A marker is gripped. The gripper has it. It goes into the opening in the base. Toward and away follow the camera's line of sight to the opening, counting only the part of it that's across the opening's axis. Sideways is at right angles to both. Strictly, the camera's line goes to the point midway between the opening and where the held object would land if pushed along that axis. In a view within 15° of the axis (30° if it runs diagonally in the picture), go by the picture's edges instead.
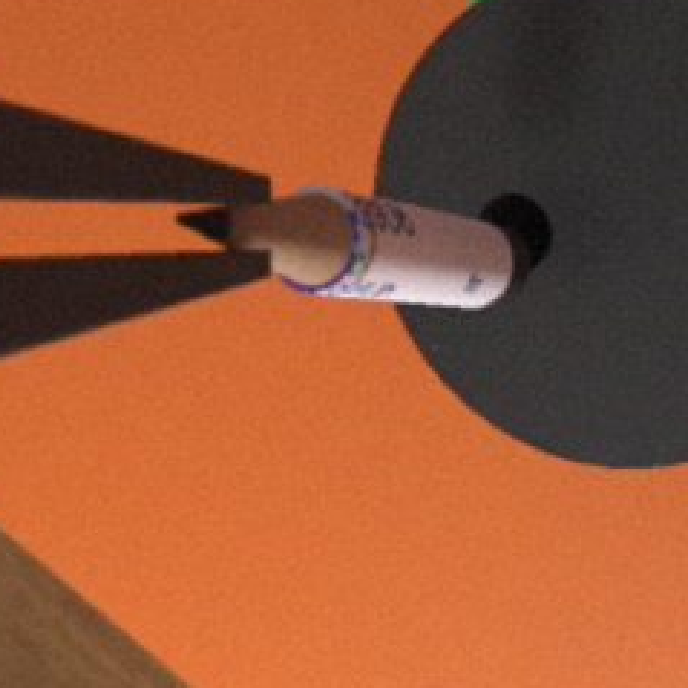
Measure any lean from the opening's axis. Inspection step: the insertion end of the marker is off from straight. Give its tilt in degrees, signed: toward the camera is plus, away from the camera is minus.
-5.8°
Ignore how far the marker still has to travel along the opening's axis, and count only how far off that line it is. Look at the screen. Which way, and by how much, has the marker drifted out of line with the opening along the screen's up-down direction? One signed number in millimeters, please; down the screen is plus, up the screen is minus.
+3.8 mm
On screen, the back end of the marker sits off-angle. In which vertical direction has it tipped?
Up
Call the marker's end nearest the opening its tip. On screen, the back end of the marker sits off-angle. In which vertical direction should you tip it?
Down
